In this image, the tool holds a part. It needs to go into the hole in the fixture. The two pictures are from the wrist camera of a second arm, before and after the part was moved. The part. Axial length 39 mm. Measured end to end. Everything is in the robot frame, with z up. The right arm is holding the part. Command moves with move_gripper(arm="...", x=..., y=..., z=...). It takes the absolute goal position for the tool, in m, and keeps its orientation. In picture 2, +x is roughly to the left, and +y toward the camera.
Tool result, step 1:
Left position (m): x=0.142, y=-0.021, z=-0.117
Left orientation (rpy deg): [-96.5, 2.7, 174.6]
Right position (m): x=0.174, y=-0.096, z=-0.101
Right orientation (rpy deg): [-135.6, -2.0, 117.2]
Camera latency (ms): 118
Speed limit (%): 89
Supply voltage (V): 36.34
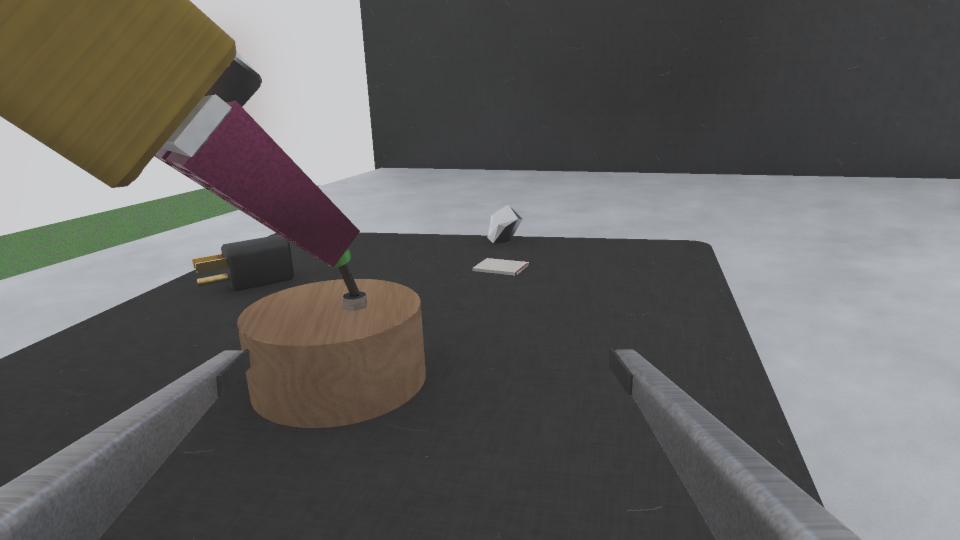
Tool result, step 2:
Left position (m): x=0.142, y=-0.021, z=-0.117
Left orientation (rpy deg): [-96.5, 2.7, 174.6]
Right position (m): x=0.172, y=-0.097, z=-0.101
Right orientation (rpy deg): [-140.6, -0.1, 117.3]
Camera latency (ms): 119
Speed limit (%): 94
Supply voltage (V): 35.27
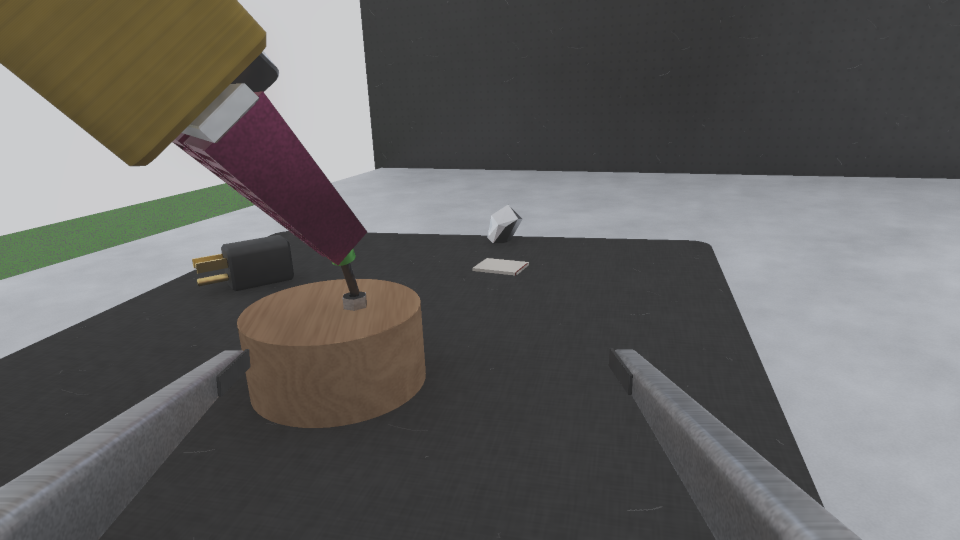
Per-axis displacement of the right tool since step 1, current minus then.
x=-0.002, y=-0.001, z=0.000
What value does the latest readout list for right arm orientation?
[-140.6, -0.1, 117.3]
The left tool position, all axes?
x=0.142, y=-0.021, z=-0.117
